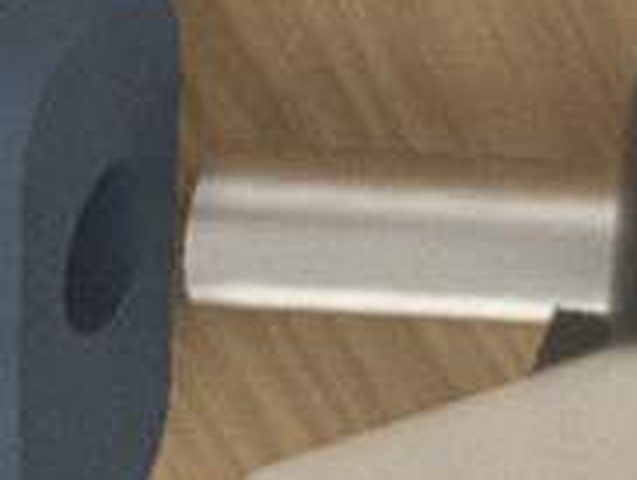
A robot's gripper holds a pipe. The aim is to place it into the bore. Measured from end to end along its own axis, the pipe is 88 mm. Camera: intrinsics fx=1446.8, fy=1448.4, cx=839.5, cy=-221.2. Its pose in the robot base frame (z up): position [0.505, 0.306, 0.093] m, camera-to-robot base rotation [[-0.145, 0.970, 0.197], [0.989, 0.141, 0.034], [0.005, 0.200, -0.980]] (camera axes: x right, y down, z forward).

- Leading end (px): (218, 222)
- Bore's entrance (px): (108, 244)
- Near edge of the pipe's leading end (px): (189, 218)
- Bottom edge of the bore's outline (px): (84, 336)
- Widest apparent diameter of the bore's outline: 187 px
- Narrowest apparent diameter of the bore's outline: 70 px
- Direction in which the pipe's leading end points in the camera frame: [-1.00, -0.07, -0.03]
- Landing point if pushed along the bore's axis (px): (137, 213)

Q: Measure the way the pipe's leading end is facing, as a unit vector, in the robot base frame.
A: [0.07, -1.00, 0.01]

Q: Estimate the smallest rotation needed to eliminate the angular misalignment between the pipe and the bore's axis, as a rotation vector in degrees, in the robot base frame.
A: [1, 0, -3]

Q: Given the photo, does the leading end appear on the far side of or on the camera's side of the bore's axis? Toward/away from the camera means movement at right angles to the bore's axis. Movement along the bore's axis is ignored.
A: Far side

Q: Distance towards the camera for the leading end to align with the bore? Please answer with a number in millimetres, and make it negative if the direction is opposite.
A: 4.1

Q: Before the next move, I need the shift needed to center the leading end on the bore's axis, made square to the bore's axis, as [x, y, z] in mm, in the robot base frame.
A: [0.0, 0.0, 4.8]

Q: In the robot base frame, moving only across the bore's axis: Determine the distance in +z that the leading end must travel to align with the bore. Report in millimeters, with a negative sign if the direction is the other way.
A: 4.8

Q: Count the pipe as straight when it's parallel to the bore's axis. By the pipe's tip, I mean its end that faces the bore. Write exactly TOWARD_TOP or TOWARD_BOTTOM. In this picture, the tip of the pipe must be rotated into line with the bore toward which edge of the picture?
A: TOWARD_TOP

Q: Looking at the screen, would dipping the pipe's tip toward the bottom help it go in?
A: No
